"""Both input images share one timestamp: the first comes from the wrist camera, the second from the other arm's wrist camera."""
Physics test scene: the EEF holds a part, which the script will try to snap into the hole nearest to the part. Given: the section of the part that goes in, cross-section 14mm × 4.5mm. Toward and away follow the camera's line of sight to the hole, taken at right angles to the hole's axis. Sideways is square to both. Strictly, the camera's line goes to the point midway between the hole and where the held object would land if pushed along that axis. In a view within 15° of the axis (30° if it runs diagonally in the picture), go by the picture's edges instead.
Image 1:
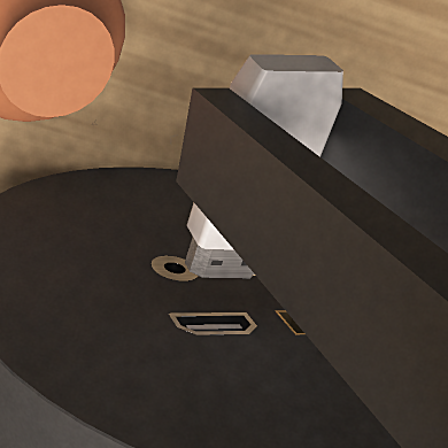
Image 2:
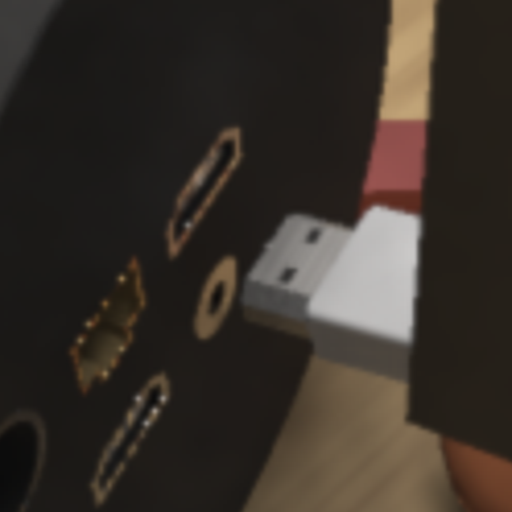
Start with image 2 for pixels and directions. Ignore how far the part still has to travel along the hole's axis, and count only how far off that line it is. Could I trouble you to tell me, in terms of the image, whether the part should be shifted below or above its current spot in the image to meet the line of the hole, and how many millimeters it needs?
Above, 5.3 mm
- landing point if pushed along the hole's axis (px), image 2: (197, 234)
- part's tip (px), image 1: (221, 271)
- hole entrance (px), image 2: (204, 185)
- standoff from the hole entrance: 8.9 mm
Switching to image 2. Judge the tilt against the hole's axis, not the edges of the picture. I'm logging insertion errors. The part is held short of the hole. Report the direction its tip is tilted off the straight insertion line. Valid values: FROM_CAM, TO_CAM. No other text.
FROM_CAM
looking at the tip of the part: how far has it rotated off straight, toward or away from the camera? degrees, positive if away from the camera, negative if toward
+8°
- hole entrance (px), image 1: (214, 323)
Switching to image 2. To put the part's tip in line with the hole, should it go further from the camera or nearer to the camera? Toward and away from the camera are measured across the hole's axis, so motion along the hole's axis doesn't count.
nearer
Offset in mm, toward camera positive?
-3.0 mm
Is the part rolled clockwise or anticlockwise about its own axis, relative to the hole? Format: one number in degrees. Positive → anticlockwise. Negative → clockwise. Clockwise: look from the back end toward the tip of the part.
-1
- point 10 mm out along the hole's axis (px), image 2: (287, 215)
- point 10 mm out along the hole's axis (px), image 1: (223, 282)
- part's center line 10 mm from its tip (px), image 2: (350, 282)
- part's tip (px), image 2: (269, 260)
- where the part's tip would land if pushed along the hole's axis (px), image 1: (214, 306)
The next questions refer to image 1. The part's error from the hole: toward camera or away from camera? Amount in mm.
Away from camera, 6.0 mm.
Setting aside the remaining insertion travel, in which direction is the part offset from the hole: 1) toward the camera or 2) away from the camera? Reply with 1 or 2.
2
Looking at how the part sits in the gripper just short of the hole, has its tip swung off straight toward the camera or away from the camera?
Its tip has swung 7° away from the camera.
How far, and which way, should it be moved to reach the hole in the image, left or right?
0.7 mm right
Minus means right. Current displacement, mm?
0.7 mm
